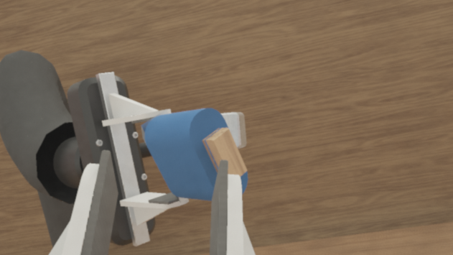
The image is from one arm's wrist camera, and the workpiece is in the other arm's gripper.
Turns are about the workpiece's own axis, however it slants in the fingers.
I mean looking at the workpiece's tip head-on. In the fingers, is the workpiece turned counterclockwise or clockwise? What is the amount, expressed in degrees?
18.6 degrees counterclockwise
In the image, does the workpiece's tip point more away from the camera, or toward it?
Toward
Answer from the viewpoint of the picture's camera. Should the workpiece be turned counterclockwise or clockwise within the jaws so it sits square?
Clockwise
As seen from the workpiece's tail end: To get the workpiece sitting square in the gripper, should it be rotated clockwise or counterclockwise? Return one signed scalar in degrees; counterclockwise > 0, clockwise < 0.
18.6
